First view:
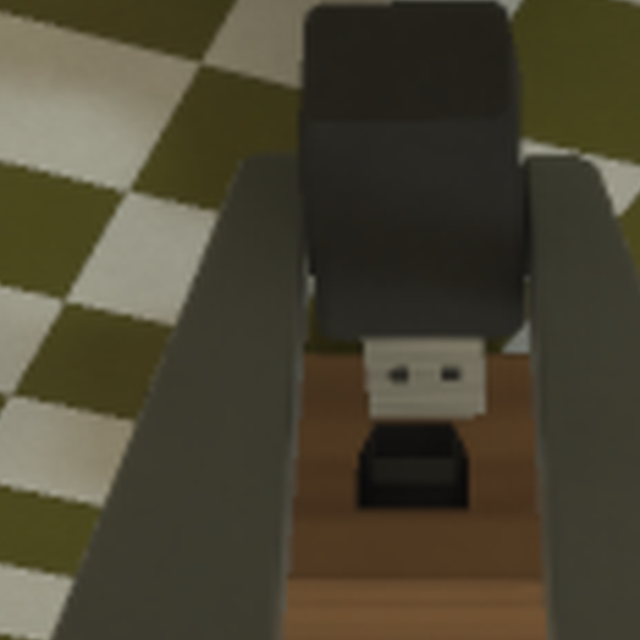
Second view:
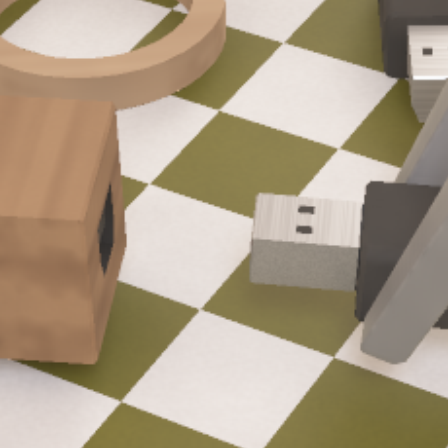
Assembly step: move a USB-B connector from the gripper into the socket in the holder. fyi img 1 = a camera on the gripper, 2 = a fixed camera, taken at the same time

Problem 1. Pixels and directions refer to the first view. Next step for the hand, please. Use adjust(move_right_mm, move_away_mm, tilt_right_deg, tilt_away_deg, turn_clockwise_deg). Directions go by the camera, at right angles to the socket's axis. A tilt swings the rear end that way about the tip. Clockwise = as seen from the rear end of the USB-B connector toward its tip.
adjust(-1.2, 1.2, 2, -4, 0)

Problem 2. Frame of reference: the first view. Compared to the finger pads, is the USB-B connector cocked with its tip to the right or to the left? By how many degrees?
3 degrees right

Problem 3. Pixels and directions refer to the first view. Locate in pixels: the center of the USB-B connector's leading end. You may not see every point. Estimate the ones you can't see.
(428, 375)

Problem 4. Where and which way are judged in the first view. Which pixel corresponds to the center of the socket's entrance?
(413, 465)

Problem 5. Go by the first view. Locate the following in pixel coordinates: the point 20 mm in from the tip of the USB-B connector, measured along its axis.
(416, 210)

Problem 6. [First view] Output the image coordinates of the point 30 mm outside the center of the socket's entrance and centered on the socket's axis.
(408, 264)

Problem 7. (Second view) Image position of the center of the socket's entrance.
(106, 233)

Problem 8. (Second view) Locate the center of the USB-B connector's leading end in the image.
(252, 241)

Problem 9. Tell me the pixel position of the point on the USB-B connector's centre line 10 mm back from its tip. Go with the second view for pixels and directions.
(342, 248)

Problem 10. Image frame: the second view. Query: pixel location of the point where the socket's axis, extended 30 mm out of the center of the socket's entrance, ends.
(372, 249)

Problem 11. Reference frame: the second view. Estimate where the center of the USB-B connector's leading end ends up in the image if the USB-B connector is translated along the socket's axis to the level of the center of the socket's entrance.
(104, 232)

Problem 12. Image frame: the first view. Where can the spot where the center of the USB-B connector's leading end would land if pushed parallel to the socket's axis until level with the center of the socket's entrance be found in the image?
(429, 478)
